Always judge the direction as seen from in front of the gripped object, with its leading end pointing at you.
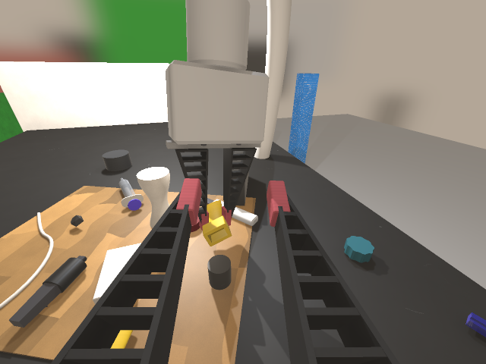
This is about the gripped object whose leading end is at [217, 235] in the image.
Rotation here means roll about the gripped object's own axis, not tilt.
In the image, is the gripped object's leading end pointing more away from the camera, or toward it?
toward

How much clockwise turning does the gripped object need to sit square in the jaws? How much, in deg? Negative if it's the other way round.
+27

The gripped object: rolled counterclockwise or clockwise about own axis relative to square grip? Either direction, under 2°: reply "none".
counterclockwise
